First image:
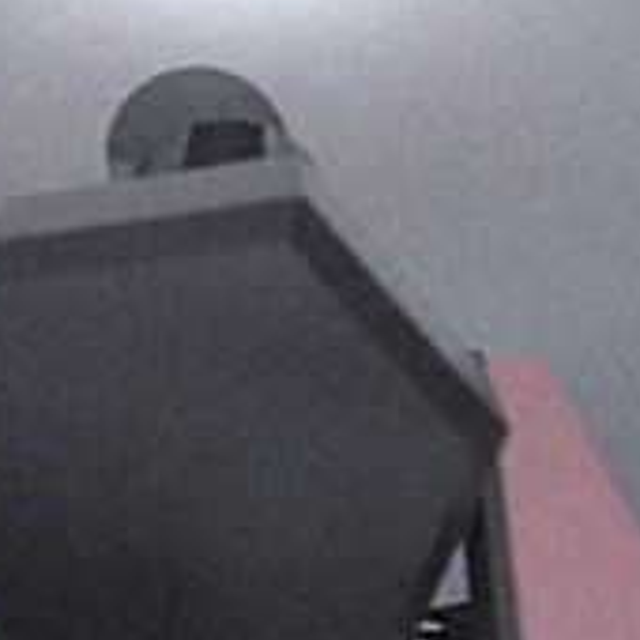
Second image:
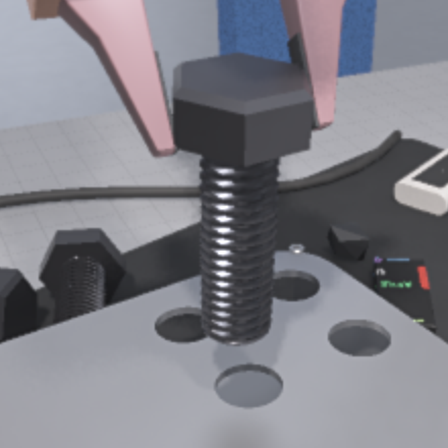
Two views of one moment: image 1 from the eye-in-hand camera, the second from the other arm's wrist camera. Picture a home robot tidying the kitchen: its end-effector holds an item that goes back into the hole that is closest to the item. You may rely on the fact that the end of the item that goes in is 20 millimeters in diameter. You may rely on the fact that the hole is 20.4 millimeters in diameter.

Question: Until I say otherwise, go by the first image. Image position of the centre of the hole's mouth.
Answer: (197, 156)
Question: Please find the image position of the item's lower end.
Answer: (226, 213)
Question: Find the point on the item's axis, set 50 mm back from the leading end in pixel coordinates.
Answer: (202, 376)
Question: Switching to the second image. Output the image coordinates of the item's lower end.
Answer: (236, 325)
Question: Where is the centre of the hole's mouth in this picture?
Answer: (249, 385)
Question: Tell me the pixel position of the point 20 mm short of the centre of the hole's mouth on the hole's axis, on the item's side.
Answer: (248, 330)
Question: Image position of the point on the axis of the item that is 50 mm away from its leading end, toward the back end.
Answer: (239, 161)
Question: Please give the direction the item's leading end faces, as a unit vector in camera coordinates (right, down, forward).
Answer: [-0.05, 0.80, 0.59]
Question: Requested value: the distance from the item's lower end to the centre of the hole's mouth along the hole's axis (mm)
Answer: 22 mm
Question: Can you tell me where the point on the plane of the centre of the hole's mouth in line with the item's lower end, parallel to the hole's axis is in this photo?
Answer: (237, 386)
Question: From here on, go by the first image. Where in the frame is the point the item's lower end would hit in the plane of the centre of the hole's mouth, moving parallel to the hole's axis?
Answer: (227, 161)
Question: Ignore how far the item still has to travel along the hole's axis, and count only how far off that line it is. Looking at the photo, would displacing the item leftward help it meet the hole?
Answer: Yes
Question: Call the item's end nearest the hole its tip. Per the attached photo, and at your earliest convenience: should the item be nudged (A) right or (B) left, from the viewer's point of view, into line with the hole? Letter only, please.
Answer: B
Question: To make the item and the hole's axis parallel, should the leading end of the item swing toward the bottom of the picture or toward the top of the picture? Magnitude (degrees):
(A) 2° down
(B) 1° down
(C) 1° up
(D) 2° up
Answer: D
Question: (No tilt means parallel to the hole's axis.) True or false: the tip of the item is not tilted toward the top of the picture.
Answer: True
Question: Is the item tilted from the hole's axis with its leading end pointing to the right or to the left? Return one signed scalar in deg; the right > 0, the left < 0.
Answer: 1
